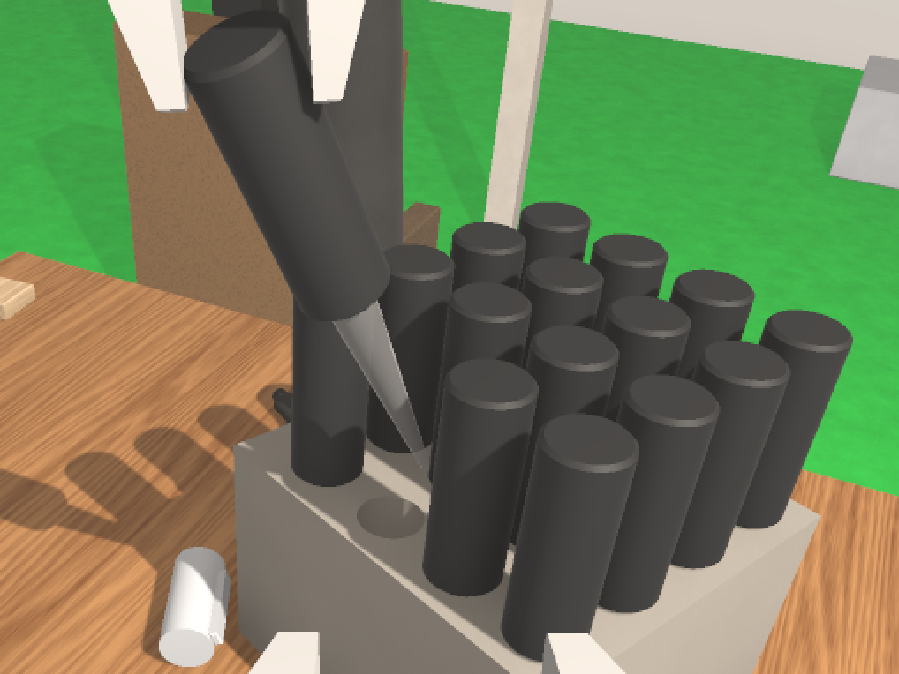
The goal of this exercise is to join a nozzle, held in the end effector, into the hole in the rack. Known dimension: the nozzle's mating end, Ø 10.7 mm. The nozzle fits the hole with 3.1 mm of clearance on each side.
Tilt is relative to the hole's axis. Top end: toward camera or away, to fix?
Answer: away
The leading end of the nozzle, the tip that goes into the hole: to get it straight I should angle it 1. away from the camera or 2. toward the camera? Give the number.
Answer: 2
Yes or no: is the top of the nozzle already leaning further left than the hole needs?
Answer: yes
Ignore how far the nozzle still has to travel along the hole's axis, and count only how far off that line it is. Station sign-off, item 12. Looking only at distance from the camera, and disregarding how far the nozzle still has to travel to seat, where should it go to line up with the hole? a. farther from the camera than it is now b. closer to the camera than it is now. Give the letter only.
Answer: a
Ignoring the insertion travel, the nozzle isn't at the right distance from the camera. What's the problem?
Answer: It's too close to the camera.
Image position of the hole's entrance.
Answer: [390, 516]
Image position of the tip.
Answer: [425, 467]
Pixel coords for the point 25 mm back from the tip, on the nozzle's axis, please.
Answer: [392, 394]
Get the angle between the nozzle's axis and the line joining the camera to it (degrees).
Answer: 44
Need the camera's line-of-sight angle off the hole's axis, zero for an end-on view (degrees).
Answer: 52
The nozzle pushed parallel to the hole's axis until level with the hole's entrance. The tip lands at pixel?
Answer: [418, 528]
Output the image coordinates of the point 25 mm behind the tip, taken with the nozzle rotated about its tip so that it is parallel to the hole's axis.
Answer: [436, 374]
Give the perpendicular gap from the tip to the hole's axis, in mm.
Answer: 7.9
